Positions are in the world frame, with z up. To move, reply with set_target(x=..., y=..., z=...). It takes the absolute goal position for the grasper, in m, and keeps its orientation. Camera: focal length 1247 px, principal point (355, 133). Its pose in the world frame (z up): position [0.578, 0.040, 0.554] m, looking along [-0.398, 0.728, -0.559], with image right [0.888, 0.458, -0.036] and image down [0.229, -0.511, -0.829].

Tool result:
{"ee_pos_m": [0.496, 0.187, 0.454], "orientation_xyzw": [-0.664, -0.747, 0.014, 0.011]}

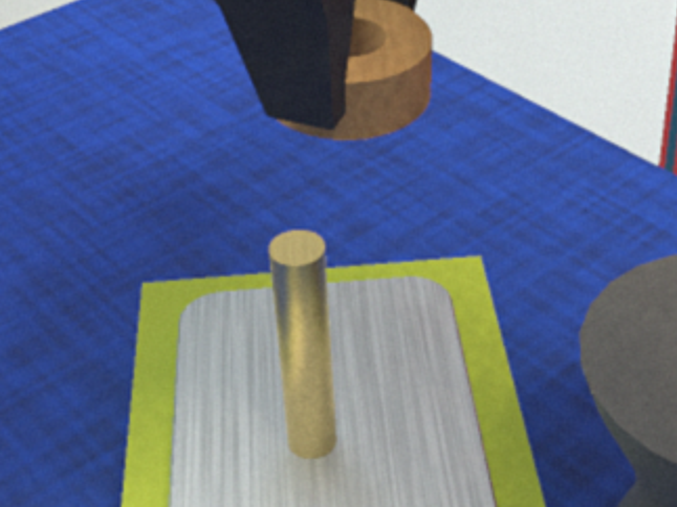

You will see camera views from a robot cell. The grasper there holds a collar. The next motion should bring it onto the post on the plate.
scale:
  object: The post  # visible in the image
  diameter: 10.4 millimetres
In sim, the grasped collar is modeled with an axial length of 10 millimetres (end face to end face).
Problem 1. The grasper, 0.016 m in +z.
set_target(x=0.496, y=0.187, z=0.470)
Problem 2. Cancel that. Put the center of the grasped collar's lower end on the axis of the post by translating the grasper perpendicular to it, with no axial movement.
set_target(x=0.481, y=0.193, z=0.454)
